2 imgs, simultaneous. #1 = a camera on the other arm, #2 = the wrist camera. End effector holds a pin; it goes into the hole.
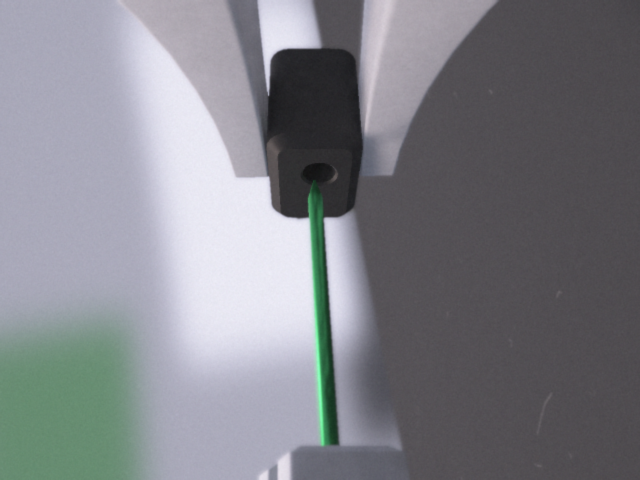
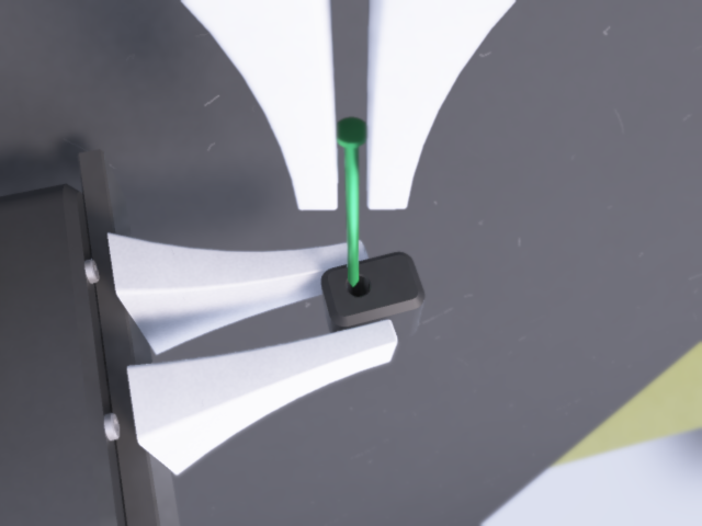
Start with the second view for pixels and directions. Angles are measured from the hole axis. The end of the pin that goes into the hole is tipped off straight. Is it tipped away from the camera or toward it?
toward

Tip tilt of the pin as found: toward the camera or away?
As found, the tip is tilted 2° toward the camera.

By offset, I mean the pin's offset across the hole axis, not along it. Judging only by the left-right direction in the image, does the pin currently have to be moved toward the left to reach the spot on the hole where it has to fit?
No

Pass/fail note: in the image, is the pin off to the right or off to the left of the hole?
Off to the left

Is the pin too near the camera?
Yes

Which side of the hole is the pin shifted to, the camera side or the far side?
The camera side, 1.1 mm.

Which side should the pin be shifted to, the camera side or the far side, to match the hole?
The far side, 1.1 mm.
